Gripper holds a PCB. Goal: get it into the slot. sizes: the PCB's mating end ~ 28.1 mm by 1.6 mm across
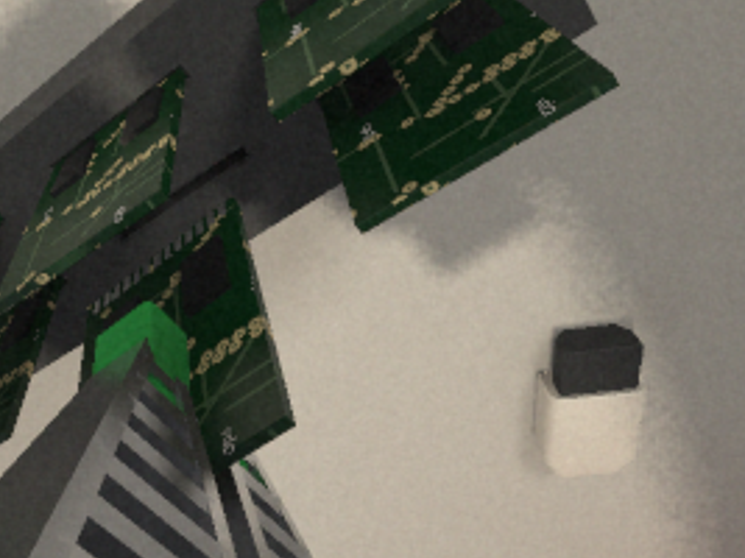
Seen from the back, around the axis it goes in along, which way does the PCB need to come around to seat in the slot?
Clockwise
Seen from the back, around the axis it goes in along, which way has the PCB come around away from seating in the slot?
Counterclockwise
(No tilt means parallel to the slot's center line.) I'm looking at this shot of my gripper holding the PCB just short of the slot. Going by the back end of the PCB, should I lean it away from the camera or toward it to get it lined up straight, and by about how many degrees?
Away from the camera, 4°
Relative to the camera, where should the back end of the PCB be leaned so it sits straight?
Away from the camera
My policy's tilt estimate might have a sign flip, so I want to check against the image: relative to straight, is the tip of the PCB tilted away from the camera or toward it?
The tip is tilted away from the camera.
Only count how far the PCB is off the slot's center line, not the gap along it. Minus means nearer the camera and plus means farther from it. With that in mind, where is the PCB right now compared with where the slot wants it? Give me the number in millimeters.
-1.8 mm
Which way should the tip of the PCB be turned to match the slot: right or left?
Right
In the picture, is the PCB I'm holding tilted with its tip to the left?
Yes
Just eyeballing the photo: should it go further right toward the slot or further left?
It should go further right.
